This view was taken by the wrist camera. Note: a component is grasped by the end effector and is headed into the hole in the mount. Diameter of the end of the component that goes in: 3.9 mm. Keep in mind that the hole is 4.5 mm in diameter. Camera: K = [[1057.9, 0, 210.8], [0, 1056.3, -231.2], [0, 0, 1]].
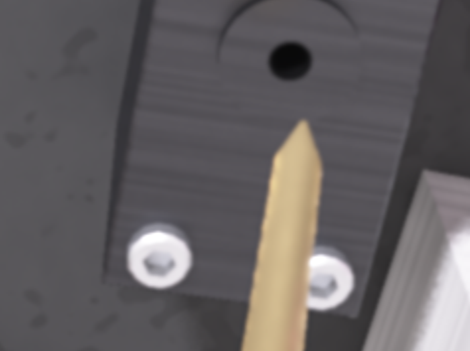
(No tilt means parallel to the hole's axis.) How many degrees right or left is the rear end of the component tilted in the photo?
11° left.
